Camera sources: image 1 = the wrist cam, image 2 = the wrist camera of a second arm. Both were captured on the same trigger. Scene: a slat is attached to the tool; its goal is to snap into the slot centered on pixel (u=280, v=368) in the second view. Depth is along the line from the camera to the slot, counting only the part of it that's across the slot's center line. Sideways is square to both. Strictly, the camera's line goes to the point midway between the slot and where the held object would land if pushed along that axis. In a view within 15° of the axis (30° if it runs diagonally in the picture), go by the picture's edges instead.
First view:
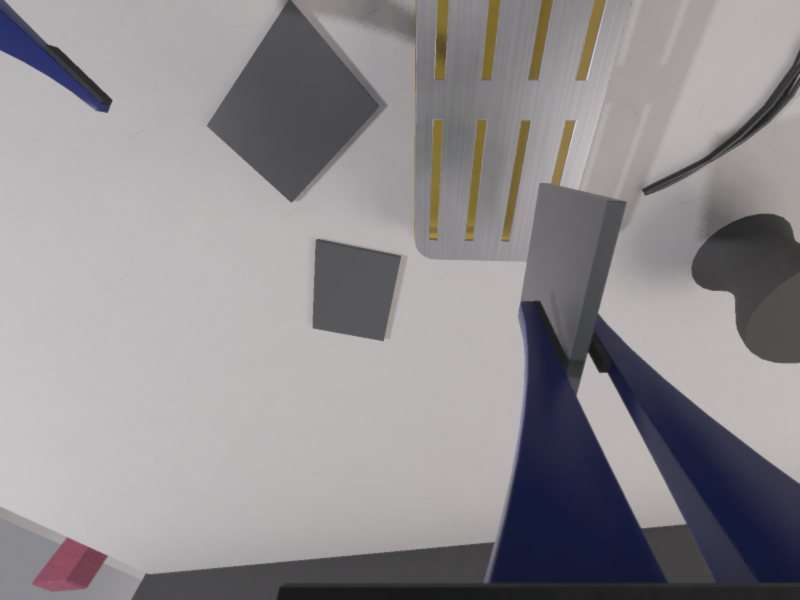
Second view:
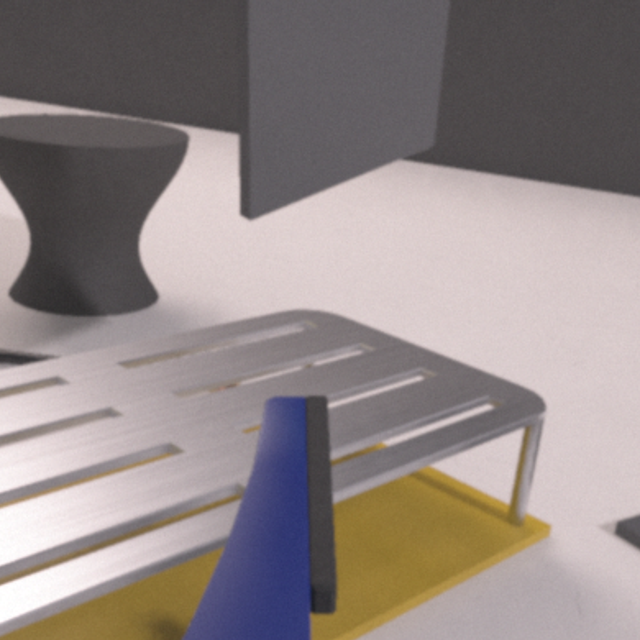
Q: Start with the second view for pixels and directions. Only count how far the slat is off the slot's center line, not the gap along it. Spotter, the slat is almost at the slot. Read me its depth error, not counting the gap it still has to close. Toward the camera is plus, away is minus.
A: -15.0 mm
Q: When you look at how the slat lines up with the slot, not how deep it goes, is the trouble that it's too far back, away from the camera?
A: Yes
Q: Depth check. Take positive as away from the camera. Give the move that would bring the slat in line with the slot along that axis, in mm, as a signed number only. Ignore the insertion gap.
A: -15.0
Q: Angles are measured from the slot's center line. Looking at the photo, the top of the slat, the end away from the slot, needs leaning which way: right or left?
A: right
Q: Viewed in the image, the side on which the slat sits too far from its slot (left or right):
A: Right
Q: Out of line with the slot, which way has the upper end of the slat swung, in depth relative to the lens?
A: Toward the lens
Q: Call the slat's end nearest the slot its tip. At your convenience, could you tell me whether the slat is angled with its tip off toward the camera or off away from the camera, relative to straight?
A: Away
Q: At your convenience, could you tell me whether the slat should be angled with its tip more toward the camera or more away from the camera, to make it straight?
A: Toward
